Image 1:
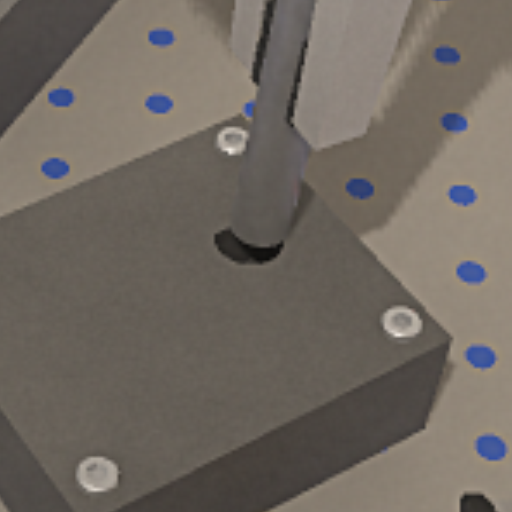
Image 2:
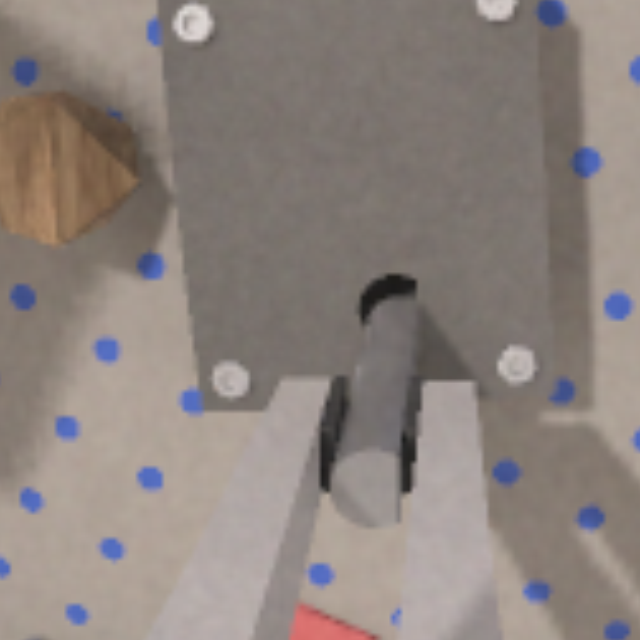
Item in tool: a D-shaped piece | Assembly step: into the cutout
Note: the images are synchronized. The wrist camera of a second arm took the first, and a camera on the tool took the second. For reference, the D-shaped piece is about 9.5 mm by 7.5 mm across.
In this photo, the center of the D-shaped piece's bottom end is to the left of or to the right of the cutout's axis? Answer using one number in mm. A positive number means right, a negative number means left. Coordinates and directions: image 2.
+1.2
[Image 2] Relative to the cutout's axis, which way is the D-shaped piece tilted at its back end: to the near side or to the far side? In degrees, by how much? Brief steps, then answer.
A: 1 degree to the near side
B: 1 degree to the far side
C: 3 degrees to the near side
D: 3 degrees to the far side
Leading end at (399, 327)
50 mm back along its center line: (373, 489)
If it were straight, that would be at (371, 466)
The difference has a component of 22.9 px to the far side
At about 8.57 px/mm, that's 22.9 / 8.57 = 2.7 mm
Its back end leans asin(2.7 / 50) = 3° that way, so its leading end points to the near side
Answer: D
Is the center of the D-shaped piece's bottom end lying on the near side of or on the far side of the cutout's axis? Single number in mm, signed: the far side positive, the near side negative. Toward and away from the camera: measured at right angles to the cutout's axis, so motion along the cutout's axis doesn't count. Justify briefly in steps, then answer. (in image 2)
Image 2: leading end at (399, 327), cutout at (395, 310)
Image 1: leading end at (259, 224), cutout at (248, 238)
Let g be the gap along the axis, d the offset away from image 2's camera, and s the offset to the right in image 2
s ≈ 1.2 mm
In image 2 it looks 2.3 mm out along the axis: 0.28 g + 0.96 d - 0.01 s = 2.3
In image 1 it looks 2.4 mm out along the axis: 0.66 g + 0.33 d + 0.67 s = 2.4
Solving: g = 1.4 mm, d = 2.0 mm
Answer: +2.0
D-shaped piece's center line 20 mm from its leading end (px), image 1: (280, 132)
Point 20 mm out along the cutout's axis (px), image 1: (263, 149)
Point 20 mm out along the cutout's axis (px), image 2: (385, 352)
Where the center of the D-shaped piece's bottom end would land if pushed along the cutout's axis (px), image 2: (400, 324)
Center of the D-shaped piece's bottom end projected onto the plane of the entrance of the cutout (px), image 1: (258, 230)
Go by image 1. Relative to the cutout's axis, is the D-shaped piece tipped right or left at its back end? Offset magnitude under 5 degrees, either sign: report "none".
none
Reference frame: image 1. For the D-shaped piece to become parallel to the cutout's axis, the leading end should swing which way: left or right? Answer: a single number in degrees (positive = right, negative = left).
+2
